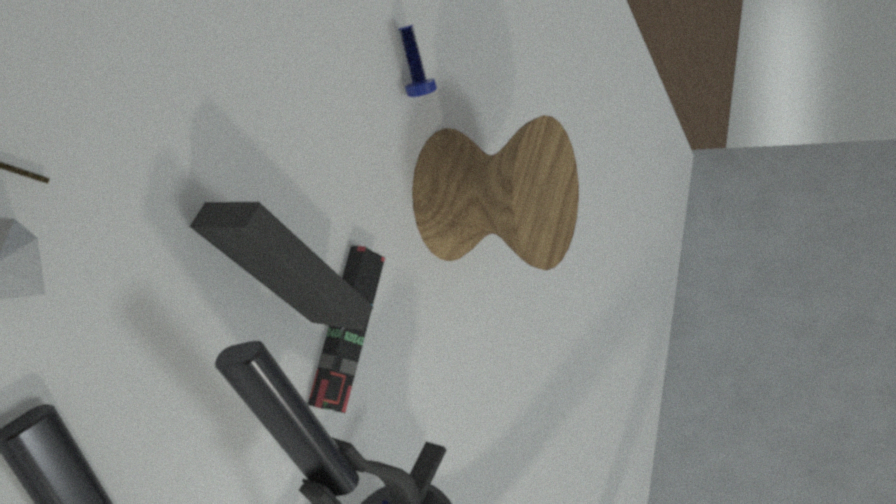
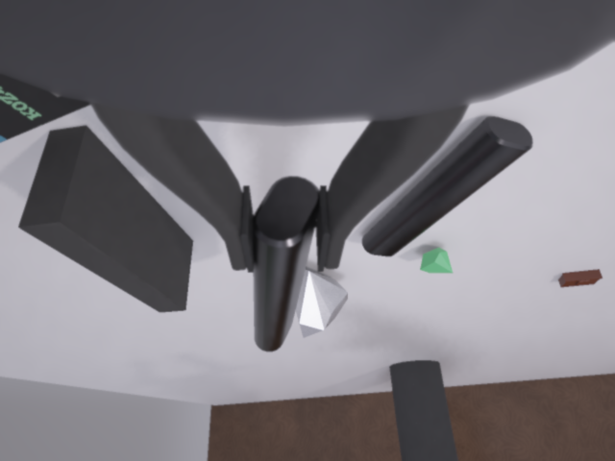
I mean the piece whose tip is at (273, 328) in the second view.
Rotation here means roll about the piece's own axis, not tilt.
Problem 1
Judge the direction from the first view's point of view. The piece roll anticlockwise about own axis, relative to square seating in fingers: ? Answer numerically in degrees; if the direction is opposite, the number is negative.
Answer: 26
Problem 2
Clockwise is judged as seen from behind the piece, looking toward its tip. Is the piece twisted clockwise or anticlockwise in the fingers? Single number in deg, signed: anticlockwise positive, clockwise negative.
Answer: -26
